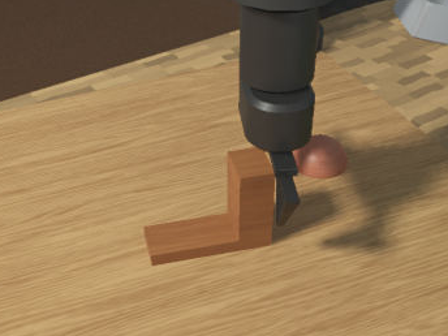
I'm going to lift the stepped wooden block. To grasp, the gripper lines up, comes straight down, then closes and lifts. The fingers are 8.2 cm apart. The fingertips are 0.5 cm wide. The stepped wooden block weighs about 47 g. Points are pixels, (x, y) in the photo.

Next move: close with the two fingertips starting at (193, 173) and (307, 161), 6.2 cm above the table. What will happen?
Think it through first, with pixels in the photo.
Way in: clear.
The fingers overlap it by 0.5 cm from their tips.
Width at the pads: 2.5 cm
Once gripped, the pads press on it about 5° from head-on.
Weight: about 47 g
Center of mass: (233, 210), 1.2 cm horizontally from the middle of where it's gripped
The pads can hold that.
Answer: It's held firmly, and lifts cleanly.
